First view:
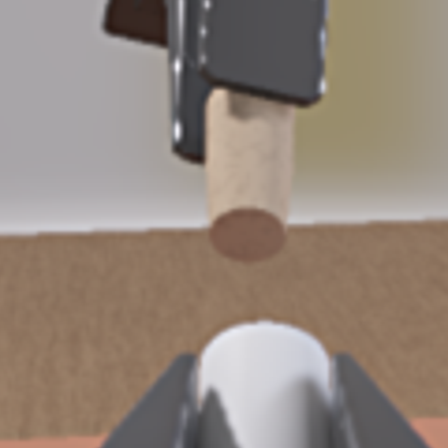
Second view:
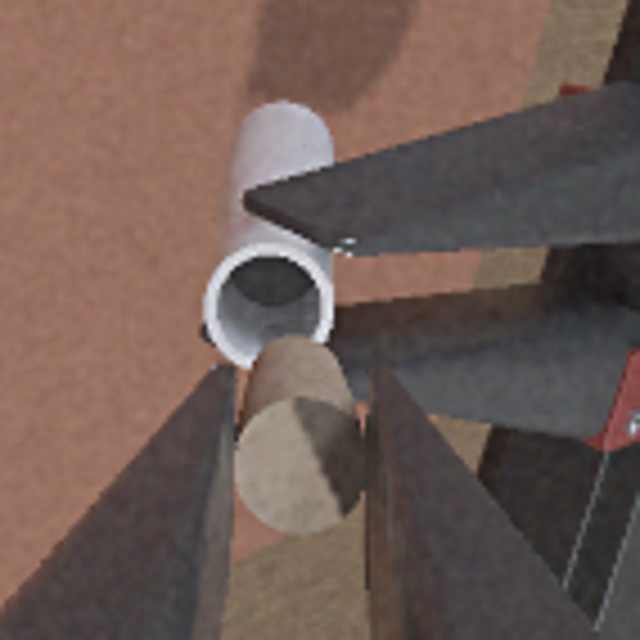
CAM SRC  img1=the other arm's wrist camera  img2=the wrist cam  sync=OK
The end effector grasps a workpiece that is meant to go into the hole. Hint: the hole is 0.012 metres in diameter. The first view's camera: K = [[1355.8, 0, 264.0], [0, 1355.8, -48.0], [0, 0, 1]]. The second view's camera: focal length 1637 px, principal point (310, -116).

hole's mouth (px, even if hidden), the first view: (264, 368)
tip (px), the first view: (247, 235)
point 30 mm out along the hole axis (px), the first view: (264, 188)
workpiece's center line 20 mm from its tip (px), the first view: (250, 126)
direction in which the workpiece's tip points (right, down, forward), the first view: [-0.01, 0.56, -0.83]
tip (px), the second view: (295, 382)
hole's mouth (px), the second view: (269, 307)
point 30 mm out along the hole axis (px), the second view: (262, 390)
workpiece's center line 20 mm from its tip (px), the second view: (300, 451)
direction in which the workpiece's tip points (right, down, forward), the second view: [-0.03, 0.00, 1.00]
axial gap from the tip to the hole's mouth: 17 mm
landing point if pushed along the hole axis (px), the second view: (296, 335)
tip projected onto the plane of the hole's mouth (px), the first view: (246, 344)

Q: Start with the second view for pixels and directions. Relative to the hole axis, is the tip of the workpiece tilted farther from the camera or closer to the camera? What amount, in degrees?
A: 0 deg

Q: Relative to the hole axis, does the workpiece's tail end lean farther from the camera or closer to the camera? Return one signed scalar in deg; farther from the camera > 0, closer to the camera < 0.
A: 0
